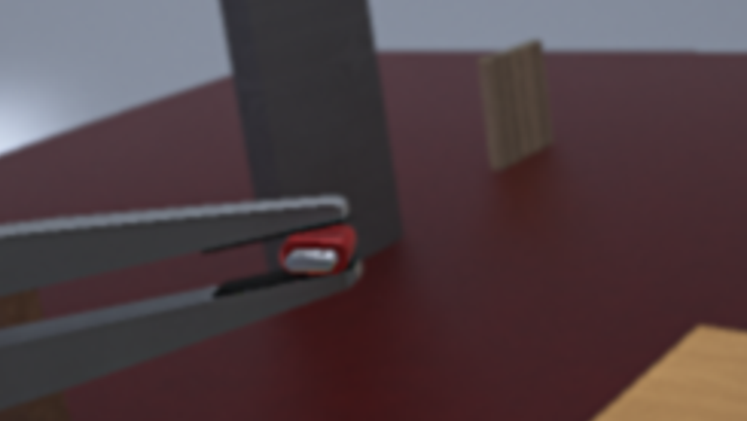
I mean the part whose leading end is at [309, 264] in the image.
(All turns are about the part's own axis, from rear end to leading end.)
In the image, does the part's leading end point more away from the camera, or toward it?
toward
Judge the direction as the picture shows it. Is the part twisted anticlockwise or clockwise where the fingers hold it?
clockwise
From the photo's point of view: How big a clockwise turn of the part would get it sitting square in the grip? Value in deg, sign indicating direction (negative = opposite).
-14
